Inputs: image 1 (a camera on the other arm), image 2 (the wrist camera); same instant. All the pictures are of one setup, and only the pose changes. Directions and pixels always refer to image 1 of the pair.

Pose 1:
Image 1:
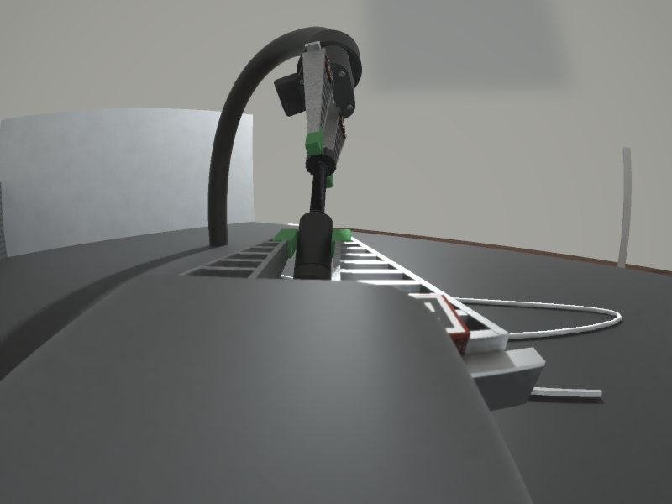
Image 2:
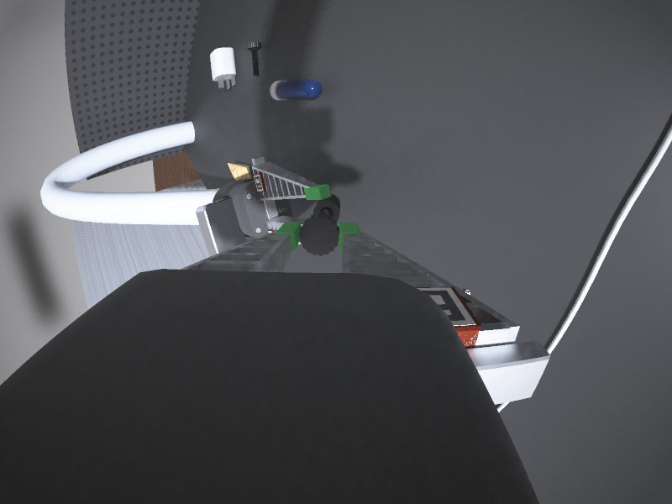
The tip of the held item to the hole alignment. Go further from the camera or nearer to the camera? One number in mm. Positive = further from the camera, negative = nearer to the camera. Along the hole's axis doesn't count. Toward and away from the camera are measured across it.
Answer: 0.0
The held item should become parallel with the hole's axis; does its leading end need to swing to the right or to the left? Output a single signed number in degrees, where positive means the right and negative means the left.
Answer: 0
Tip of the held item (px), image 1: (316, 215)
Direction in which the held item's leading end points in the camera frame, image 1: [-0.02, 0.83, -0.56]

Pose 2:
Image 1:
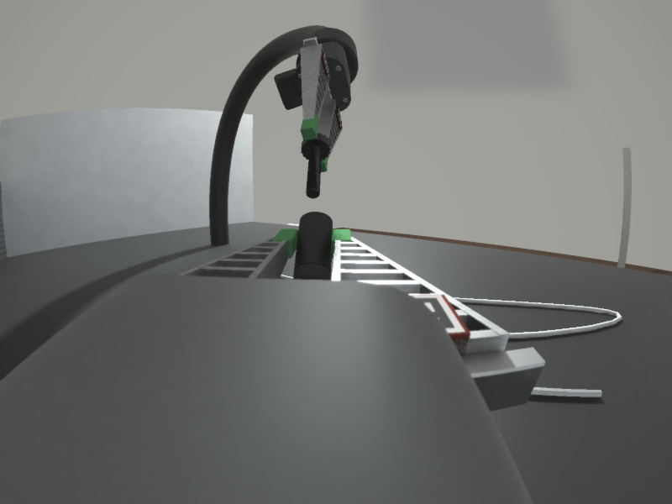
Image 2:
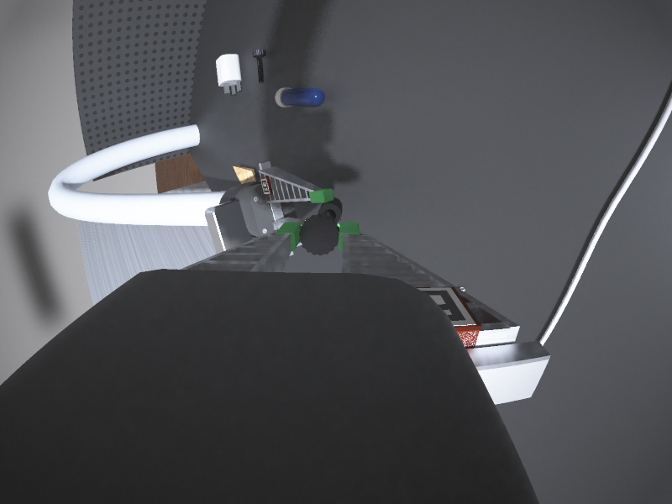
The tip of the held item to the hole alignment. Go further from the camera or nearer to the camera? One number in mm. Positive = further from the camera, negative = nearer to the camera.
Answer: -1.0
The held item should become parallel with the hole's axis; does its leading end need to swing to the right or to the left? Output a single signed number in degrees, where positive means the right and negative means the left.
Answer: -2
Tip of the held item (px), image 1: (312, 194)
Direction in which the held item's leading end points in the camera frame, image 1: [0.01, 0.84, -0.55]

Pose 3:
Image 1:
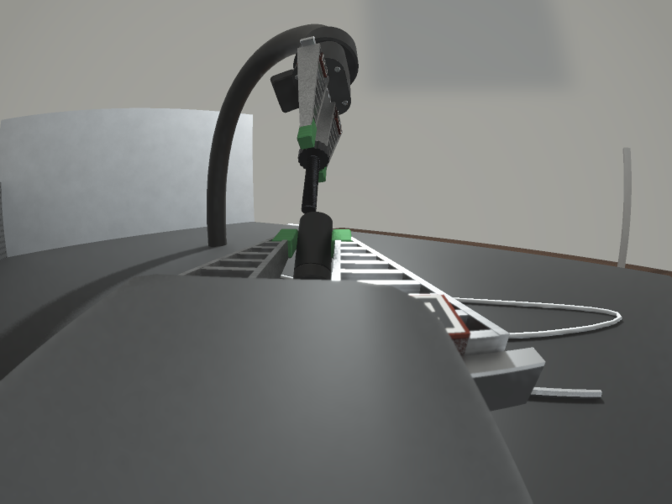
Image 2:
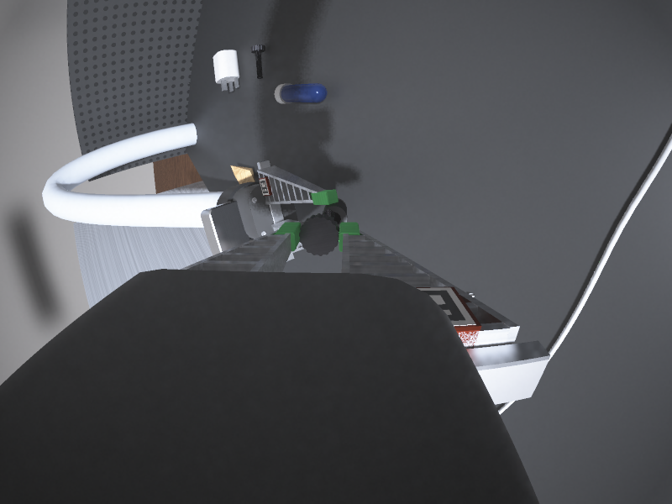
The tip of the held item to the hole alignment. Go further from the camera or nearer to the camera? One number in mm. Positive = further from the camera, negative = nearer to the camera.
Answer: +1.7
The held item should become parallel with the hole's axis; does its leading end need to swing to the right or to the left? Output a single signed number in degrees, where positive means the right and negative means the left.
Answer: -1
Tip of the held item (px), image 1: (308, 210)
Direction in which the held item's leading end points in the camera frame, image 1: [-0.01, 0.85, -0.52]

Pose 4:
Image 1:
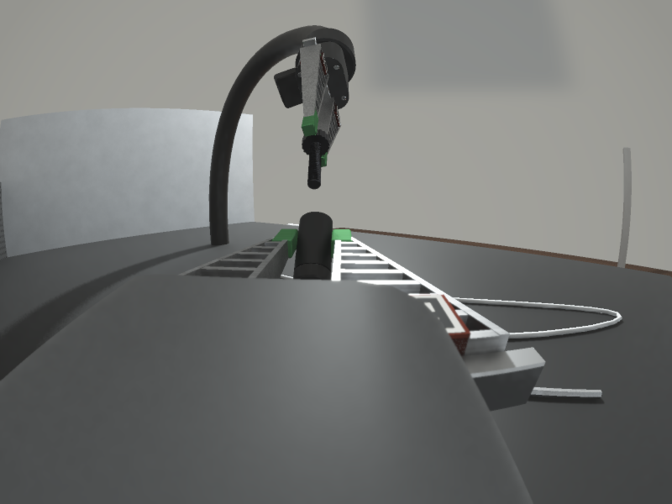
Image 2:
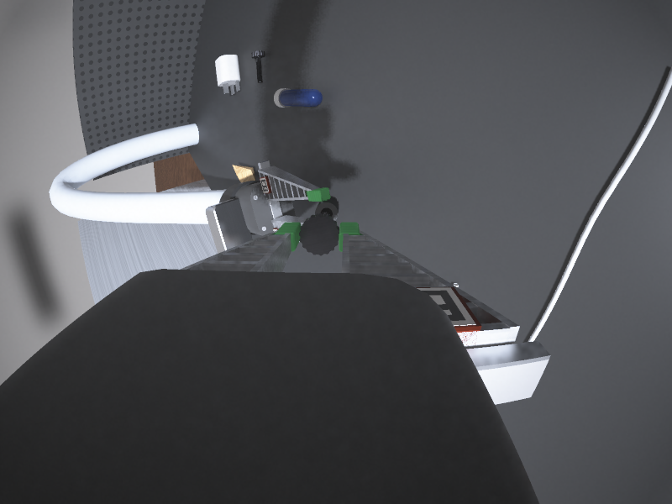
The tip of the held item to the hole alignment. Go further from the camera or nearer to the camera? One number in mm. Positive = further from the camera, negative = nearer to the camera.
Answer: -2.2
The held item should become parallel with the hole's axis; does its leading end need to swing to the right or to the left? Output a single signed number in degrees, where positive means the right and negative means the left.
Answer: -2
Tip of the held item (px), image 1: (314, 184)
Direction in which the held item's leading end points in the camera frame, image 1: [0.03, 0.82, -0.57]
